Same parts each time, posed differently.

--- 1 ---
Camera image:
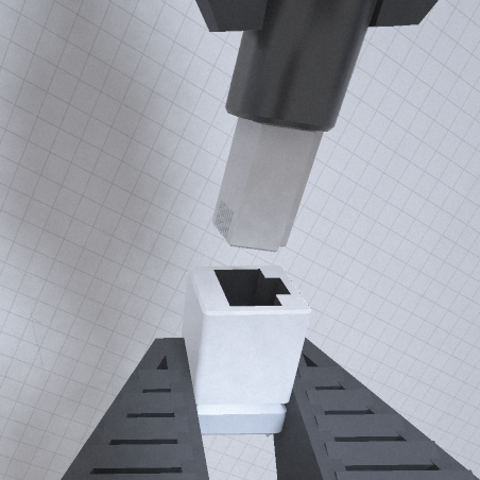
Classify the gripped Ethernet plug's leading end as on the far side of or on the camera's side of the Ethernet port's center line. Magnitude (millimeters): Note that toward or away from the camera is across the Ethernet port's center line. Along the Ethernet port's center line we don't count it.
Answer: far side, 0.4 mm
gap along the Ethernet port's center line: 7.3 mm

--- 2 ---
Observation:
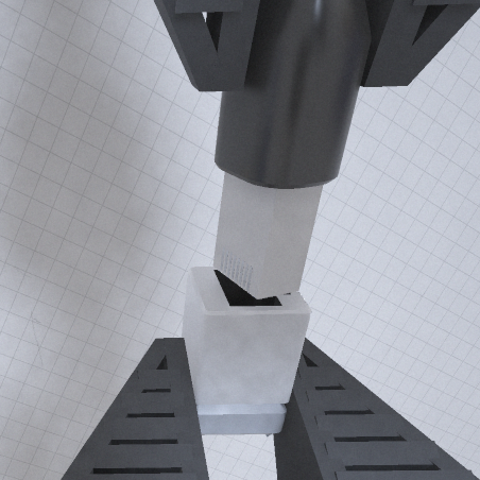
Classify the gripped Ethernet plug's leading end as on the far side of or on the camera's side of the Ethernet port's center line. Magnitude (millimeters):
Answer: camera's side, 1.4 mm
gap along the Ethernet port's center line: 1.9 mm

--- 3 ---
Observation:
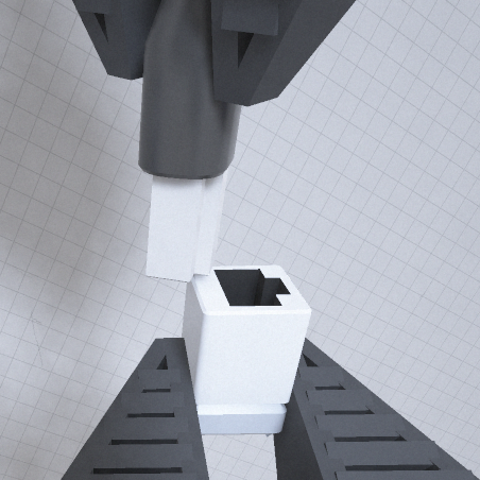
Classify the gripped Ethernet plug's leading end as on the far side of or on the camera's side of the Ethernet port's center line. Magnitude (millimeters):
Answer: far side, 3.2 mm
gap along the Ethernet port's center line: 1.1 mm

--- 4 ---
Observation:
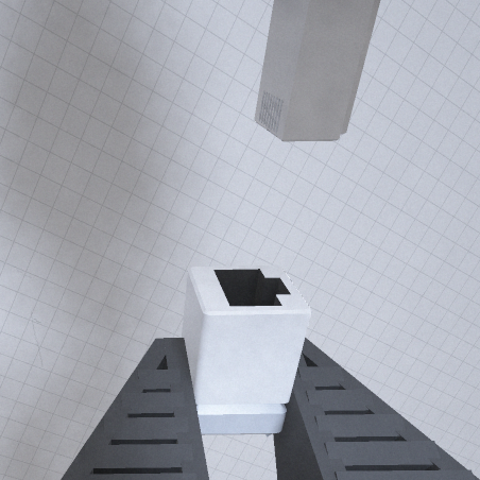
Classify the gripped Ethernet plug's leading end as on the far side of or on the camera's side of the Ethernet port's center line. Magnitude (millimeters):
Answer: camera's side, 0.1 mm
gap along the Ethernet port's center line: 21.4 mm

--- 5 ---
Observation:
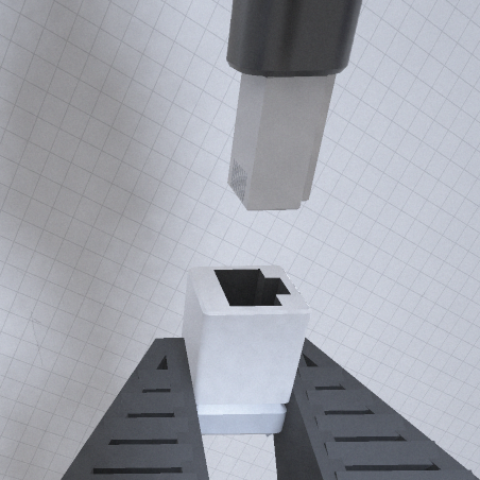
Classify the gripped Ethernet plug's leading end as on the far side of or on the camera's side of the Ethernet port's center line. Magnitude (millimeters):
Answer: 0.0 mm
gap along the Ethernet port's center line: 13.2 mm

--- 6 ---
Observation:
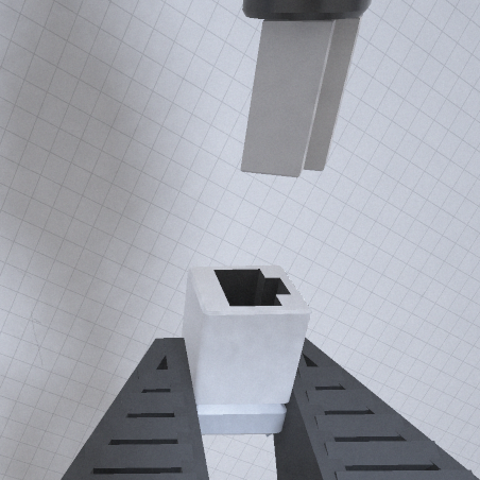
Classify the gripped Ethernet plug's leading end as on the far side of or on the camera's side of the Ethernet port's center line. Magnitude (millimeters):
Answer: camera's side, 3.9 mm
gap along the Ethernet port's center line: 18.7 mm

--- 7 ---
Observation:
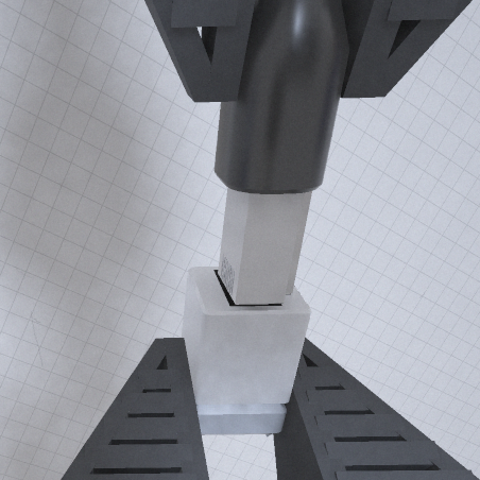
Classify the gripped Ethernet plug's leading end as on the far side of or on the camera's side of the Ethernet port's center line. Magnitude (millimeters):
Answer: camera's side, 1.7 mm
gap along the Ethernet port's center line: 0.5 mm

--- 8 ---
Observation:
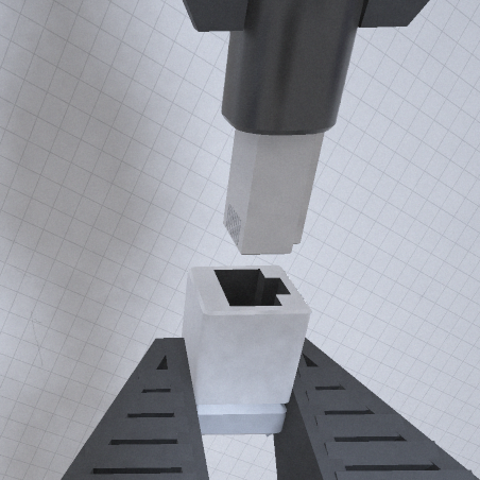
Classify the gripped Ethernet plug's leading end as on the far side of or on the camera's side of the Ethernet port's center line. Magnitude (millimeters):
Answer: camera's side, 0.1 mm
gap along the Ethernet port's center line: 7.4 mm
